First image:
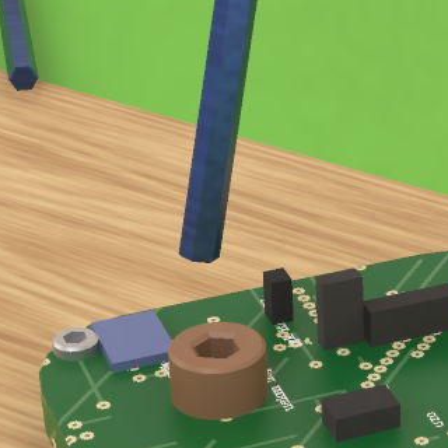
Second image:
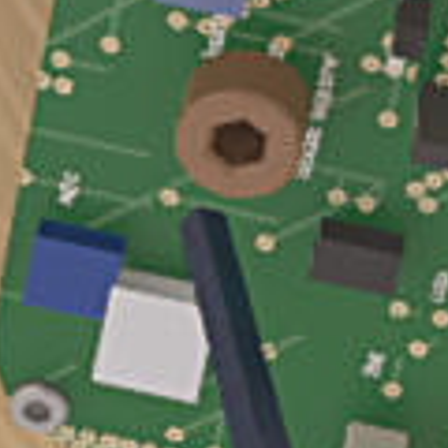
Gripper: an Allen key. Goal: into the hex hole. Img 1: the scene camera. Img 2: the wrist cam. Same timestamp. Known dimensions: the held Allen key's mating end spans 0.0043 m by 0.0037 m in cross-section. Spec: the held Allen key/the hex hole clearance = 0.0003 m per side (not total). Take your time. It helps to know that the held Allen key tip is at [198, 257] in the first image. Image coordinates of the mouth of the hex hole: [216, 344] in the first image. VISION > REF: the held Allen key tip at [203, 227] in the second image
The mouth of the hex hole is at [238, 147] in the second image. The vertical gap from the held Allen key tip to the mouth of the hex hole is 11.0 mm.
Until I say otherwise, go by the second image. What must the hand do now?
Swing the Allen key's rear end 14° left and 9° farther from the camera, pivoting on its leading end. Twist it 22° clockwise, as seen from its rear end. Move the Allen key 1 mm right. Then guide it straight in.
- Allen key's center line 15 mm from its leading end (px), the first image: [218, 119]
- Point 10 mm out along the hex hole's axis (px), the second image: [222, 224]
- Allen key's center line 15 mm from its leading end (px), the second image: [232, 337]
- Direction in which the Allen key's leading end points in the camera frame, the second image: [-0.20, -0.30, 0.93]
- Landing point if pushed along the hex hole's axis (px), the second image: [221, 143]
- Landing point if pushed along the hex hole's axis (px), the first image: [204, 347]
